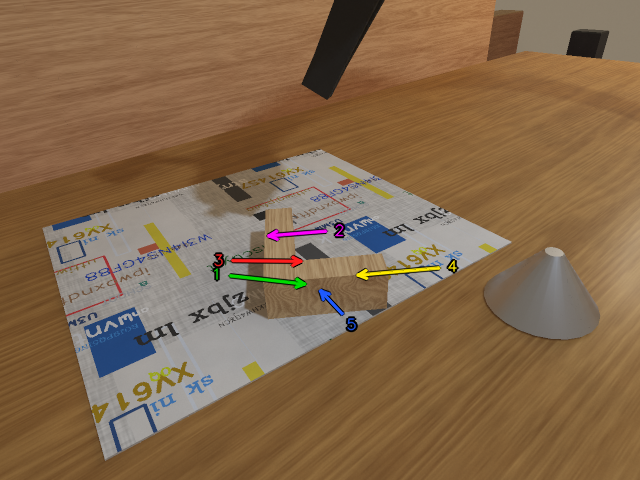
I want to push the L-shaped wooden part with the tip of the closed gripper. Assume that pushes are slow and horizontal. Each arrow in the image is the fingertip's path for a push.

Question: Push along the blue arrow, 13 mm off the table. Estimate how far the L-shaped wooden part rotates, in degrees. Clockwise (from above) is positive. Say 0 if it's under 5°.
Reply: 0
